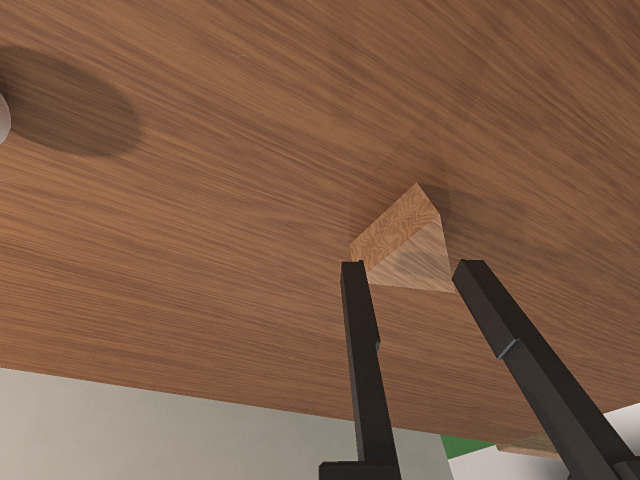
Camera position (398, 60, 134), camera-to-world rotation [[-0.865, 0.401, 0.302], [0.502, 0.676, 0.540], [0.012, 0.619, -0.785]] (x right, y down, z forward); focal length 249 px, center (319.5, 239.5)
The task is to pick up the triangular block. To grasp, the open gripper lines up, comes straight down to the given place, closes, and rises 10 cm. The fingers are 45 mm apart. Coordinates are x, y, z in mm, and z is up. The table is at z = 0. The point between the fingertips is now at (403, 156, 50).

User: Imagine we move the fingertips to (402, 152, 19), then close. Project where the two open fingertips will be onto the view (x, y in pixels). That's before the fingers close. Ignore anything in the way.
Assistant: (352, 227) and (431, 226)

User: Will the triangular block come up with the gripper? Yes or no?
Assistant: No

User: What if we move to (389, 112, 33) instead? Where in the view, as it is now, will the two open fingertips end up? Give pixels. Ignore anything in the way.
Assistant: (343, 166) and (450, 165)
